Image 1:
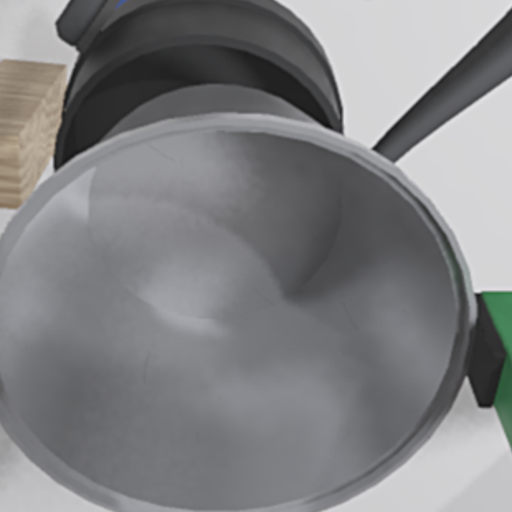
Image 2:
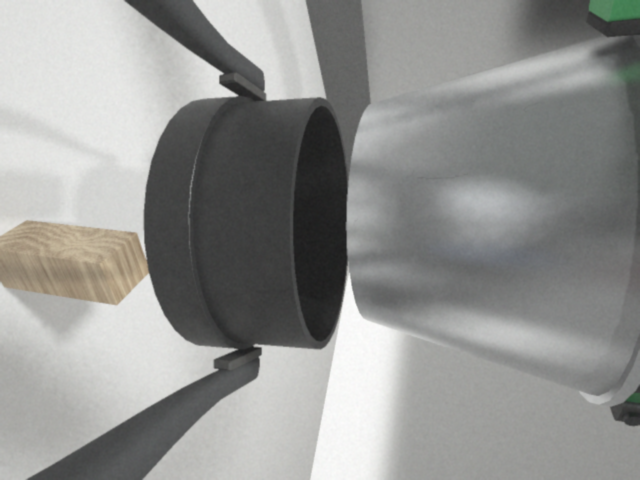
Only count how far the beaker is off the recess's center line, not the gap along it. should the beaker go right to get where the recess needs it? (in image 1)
no
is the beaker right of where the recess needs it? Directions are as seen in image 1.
yes
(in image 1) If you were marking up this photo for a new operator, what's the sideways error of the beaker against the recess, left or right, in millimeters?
Right, 3 mm
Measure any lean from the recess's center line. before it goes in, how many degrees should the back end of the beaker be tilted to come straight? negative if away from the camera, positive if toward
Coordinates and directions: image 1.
-5°
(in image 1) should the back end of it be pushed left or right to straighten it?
left
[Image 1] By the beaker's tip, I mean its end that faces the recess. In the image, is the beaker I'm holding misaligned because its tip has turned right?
No
